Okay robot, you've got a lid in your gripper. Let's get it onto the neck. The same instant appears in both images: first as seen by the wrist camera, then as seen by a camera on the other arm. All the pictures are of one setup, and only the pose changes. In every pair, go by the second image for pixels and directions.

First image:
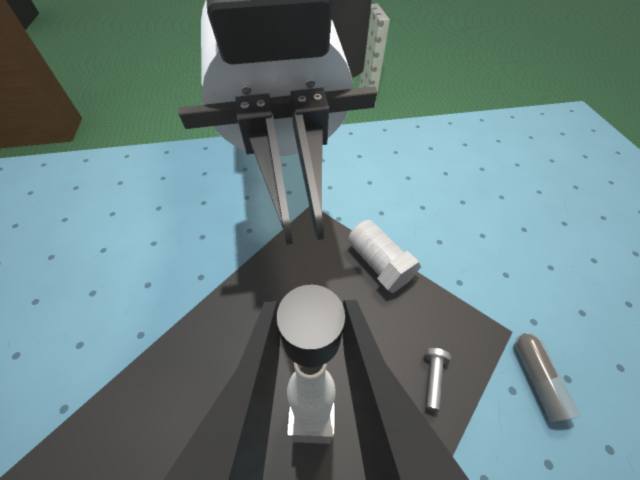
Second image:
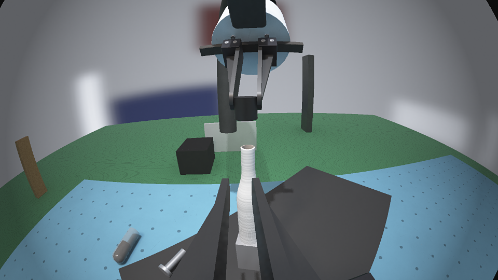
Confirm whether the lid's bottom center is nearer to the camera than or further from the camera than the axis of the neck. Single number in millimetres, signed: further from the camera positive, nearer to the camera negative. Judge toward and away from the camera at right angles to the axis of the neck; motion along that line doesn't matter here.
0
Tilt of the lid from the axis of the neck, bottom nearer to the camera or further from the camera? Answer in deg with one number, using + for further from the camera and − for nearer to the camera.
0

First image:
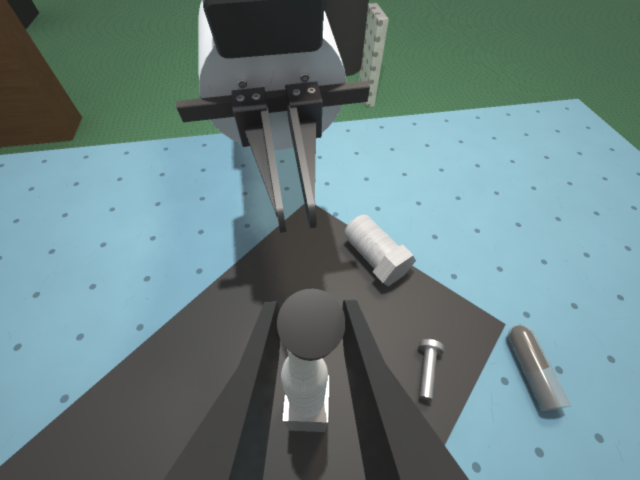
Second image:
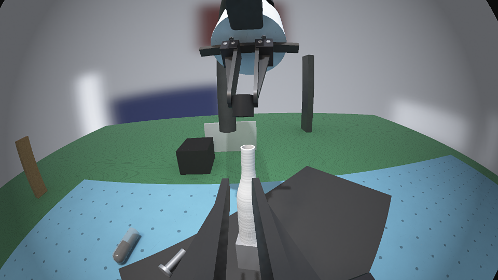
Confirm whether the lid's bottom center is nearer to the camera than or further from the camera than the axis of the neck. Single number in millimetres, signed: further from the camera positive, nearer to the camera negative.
5
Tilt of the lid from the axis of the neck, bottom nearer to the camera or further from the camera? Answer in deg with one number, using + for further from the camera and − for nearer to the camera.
-14
